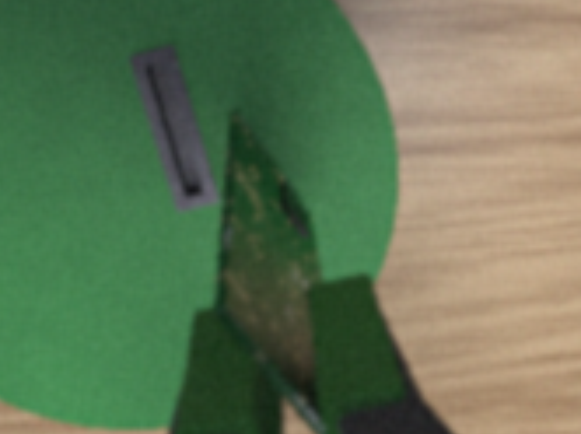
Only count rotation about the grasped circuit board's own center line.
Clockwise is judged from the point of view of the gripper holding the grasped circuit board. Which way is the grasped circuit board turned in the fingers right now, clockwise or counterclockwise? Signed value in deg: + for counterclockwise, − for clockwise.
+20
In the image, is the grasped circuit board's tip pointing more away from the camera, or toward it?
Away
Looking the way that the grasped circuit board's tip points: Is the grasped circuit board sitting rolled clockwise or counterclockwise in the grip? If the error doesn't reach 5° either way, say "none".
Counterclockwise
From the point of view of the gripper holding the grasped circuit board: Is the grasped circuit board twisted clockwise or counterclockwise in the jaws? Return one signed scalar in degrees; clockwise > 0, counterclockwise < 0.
-20
